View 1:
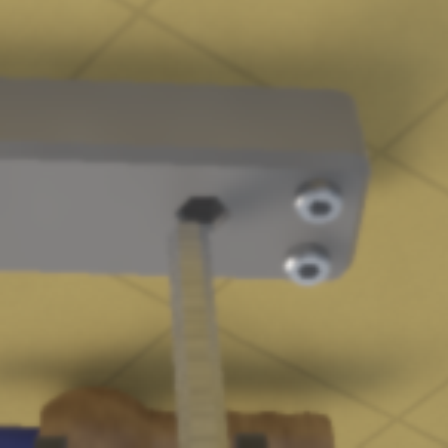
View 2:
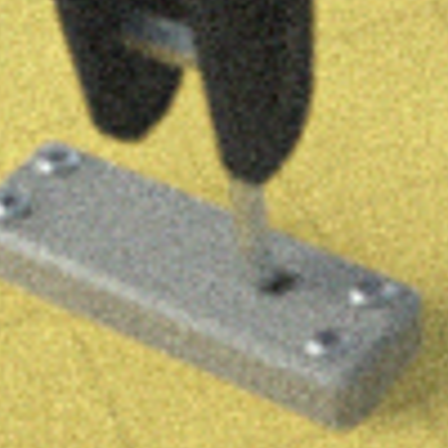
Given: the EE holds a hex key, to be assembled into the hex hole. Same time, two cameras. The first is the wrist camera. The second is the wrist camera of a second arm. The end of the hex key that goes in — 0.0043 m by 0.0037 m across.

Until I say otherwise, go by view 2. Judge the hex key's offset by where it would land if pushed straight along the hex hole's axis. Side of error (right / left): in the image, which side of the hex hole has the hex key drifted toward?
Left
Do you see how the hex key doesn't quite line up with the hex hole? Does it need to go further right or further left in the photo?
It needs to go further right.
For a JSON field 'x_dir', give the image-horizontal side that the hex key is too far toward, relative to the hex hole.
left
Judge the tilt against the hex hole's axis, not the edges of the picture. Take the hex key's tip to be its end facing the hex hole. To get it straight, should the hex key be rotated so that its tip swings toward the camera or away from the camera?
Toward the camera
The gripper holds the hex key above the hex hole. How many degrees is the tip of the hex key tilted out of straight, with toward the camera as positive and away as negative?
-2.9°
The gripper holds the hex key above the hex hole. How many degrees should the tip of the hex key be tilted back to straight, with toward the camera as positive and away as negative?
+2.9°
